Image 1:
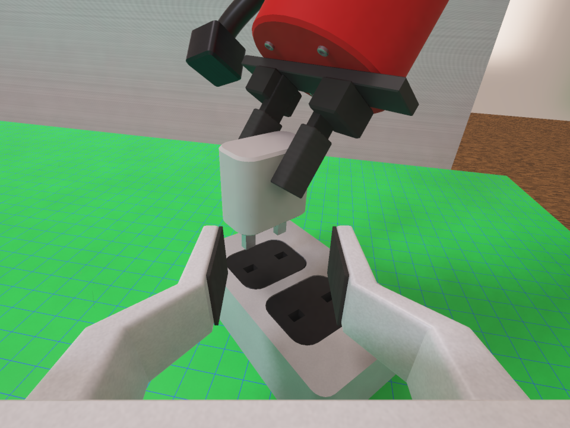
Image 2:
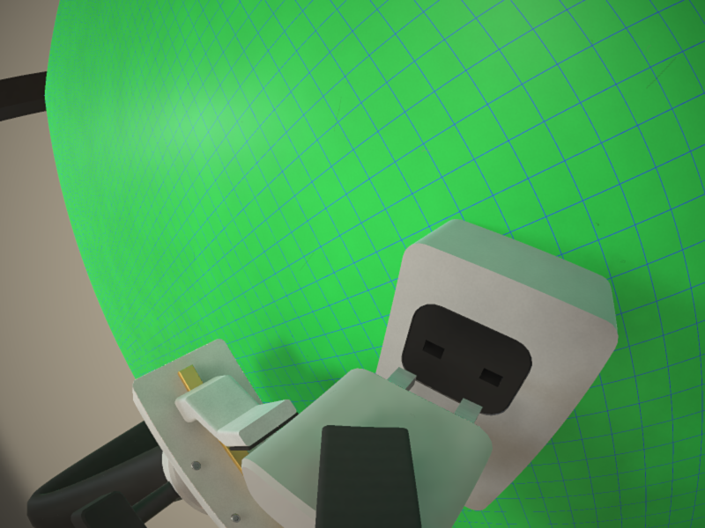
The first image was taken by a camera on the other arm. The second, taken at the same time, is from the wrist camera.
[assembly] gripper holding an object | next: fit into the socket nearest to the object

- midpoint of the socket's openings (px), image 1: [266, 261]
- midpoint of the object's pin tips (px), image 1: [264, 239]
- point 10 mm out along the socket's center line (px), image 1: [266, 248]
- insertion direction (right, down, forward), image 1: [-0.05, 0.86, 0.50]
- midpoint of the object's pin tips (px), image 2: [438, 390]
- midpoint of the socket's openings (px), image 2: [461, 363]
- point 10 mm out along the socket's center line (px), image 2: [451, 380]
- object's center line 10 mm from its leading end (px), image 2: [423, 411]
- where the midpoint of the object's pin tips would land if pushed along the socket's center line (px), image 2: [458, 361]
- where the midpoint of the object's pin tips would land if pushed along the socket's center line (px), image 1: [263, 262]
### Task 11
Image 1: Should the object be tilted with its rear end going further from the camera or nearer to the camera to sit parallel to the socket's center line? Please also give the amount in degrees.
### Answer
1 degree further
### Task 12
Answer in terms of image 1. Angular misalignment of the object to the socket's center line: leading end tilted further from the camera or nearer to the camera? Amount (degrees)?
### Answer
1 degree further
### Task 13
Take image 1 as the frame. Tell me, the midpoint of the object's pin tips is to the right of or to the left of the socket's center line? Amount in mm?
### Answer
1.4 mm left
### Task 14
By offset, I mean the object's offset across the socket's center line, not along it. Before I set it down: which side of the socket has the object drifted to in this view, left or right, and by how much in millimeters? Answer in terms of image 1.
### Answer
Left, 1.4 millimeters
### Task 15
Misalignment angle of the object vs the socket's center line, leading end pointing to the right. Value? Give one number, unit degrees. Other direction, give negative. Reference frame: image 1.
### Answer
1
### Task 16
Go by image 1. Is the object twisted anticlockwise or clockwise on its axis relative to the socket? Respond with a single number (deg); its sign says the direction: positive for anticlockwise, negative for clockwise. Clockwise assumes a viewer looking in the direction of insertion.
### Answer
3
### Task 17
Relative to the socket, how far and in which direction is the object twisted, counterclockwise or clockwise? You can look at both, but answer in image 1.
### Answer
It's twisted 3° counterclockwise.
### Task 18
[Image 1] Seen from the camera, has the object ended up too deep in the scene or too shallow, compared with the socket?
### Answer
Too shallow
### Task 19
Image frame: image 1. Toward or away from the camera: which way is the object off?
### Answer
Toward the camera
